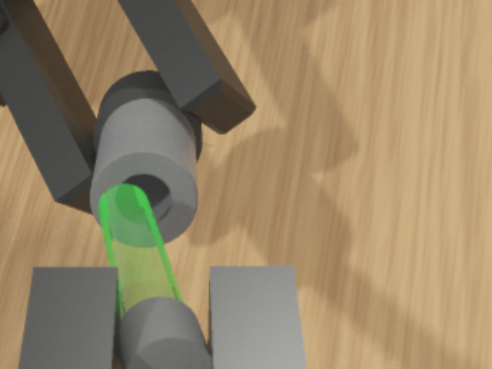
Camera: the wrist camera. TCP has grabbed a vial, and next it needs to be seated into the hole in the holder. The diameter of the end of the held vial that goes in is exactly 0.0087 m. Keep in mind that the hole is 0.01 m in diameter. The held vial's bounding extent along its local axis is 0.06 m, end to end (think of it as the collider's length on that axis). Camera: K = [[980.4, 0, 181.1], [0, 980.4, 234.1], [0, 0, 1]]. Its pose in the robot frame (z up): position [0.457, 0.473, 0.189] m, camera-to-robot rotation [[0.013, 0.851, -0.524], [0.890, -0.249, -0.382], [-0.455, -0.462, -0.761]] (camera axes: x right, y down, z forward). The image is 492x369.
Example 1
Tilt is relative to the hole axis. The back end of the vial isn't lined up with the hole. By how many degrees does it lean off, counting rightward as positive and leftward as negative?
+7.3°
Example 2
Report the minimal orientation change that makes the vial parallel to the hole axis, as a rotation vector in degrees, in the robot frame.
[4, 2, -9]
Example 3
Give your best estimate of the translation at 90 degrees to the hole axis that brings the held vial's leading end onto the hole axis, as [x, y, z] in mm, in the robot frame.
[1.5, 1.7, -3.6]
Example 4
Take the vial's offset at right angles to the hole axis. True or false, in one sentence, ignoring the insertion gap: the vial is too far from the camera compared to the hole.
False, it is not too far from the camera.
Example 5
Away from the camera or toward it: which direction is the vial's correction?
Away from the camera.
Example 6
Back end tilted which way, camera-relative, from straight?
Toward the camera.
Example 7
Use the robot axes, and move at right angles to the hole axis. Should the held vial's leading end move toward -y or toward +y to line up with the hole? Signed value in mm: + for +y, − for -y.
+2
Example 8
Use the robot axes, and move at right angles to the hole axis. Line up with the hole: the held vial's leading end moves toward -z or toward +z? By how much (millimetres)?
4 mm -z
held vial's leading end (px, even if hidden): [123, 206]
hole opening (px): [144, 200]
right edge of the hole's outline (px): [171, 203]
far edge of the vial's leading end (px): [121, 227]
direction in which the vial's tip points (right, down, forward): [-0.14, -0.35, 0.93]
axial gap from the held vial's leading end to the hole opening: 9 mm
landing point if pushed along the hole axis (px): [125, 186]
